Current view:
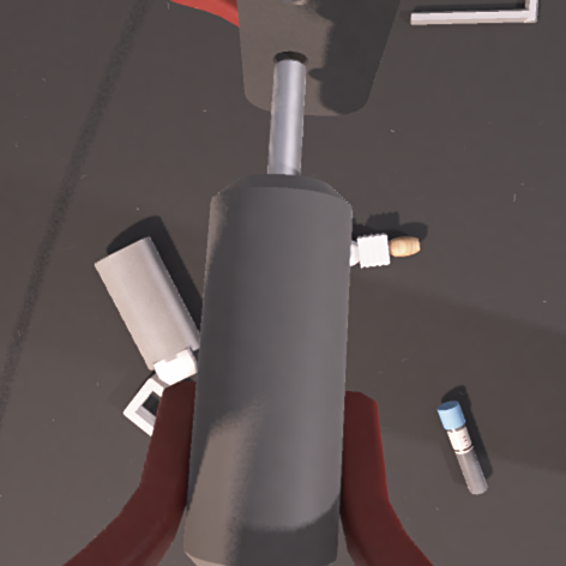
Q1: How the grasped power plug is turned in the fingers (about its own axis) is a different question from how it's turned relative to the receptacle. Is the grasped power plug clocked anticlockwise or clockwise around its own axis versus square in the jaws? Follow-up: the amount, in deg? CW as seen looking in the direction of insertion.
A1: 0 deg
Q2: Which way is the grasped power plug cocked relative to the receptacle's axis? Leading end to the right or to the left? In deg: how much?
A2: 0 deg
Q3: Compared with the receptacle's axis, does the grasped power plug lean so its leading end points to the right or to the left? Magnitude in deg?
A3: 0 deg
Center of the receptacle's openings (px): (292, 29)
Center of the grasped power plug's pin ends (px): (288, 96)
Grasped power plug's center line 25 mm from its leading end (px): (278, 258)
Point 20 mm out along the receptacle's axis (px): (285, 153)
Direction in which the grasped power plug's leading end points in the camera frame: [0.06, -0.99, 0.16]
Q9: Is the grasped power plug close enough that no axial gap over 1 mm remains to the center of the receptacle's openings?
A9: No
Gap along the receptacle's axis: 10.9 mm
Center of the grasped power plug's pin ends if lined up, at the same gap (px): (288, 96)
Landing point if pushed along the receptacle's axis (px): (292, 29)
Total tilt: 0 deg
